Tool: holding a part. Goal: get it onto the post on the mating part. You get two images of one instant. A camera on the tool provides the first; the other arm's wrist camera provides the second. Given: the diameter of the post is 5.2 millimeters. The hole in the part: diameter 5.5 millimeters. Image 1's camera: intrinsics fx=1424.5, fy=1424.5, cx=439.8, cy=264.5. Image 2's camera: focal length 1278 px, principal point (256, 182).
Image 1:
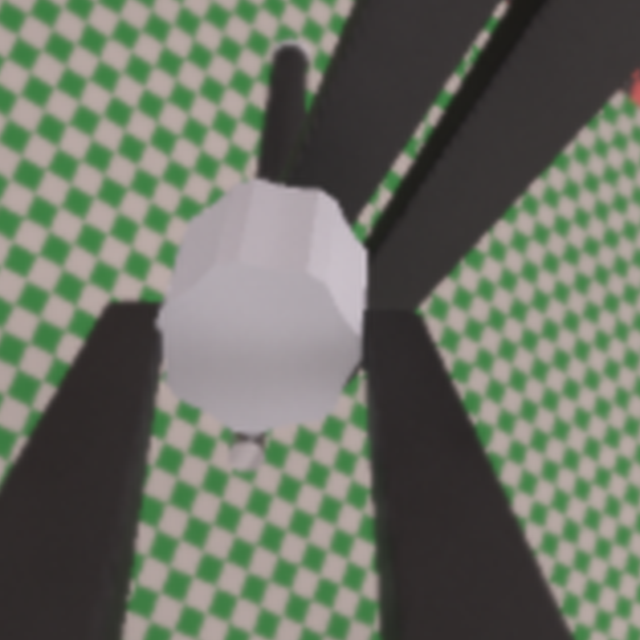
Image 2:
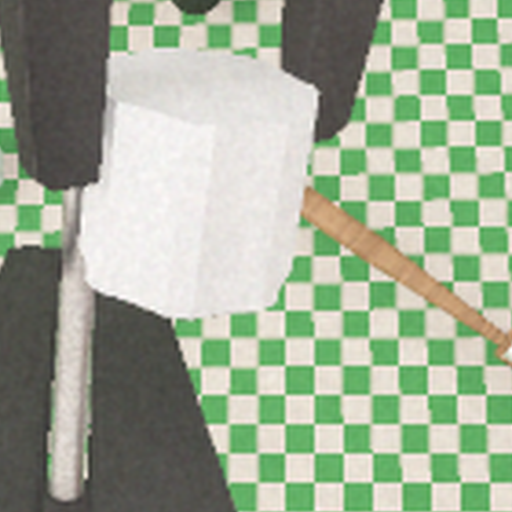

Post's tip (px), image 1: (246, 457)
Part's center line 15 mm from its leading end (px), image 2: (199, 144)
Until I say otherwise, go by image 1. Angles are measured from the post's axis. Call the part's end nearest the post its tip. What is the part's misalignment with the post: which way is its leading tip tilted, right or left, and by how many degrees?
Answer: Right, 2 degrees
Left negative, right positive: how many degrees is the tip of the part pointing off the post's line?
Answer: 2°
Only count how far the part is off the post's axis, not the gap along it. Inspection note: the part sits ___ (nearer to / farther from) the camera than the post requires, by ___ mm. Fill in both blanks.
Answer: Nearer to, 32.8 mm
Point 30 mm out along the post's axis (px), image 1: (230, 600)
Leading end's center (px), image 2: (184, 267)
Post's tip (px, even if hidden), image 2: (84, 159)
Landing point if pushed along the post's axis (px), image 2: (183, 277)
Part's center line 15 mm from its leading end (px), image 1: (263, 320)
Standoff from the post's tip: 0.13 cm
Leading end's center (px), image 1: (274, 260)
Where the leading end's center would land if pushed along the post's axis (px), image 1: (274, 256)
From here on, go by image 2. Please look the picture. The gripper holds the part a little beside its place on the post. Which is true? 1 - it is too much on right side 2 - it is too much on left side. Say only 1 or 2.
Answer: 1
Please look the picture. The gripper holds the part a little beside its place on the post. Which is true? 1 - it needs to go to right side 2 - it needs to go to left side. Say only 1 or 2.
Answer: 2
